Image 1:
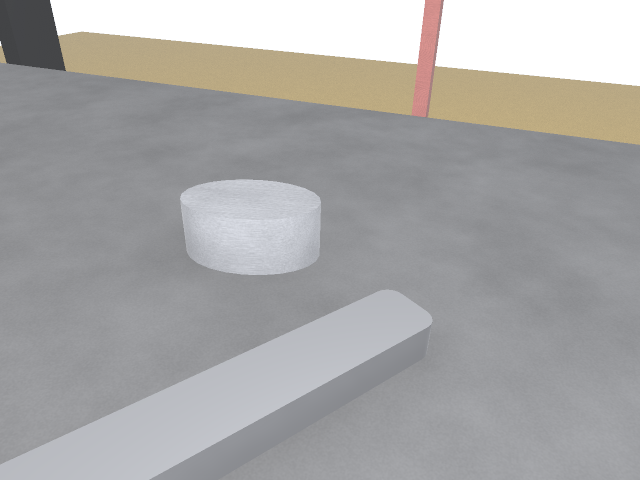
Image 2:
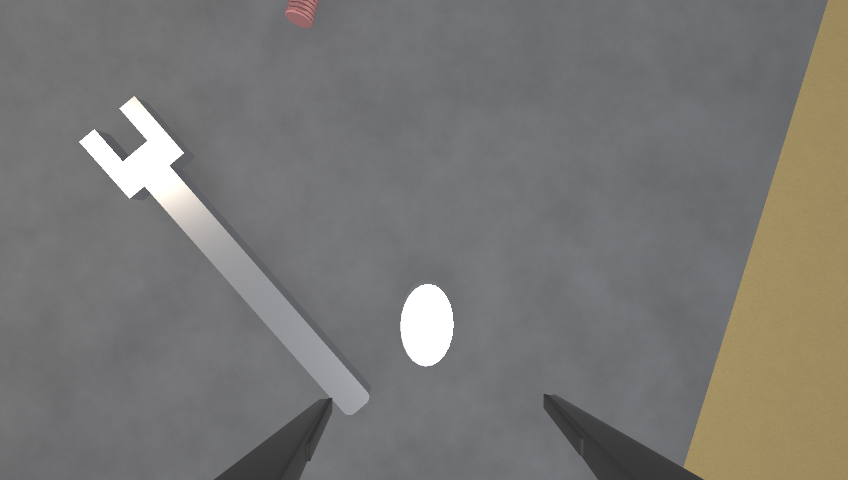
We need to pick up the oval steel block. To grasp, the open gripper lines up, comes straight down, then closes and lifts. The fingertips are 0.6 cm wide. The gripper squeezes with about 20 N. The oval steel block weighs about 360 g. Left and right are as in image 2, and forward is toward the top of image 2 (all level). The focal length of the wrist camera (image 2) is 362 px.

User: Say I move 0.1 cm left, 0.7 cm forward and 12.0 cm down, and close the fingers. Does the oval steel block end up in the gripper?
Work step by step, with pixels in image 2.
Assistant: Open fingertips: [365, 320] and [484, 318]
Their height above the table: 1.2 cm
Way in: clear.
The fingers overlap it by 1.4 cm from their tips.
Width at the pads: 3.7 cm
Once gripped, the pads press on it head-on.
Weight: about 360 g
Center of mass: [426, 321], 0.1 cm horizontally from the middle of where it's gripped
The pads can hold that.
Answer: Yes

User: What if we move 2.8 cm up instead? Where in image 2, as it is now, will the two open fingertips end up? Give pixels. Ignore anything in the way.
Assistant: [314, 443] and [572, 437]

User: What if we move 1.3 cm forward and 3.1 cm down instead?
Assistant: [346, 350] and [521, 348]

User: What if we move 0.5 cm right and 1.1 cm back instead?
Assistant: [344, 430] and [554, 426]

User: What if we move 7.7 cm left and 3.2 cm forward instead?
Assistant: [144, 329] and [362, 327]

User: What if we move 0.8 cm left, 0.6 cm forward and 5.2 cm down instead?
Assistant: [339, 351] and [497, 349]

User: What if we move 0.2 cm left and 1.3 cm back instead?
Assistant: [328, 435] and [538, 431]

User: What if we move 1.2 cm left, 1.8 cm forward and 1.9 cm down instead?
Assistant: [316, 348] and [504, 345]

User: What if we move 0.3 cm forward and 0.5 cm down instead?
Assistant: [335, 390] and [538, 387]
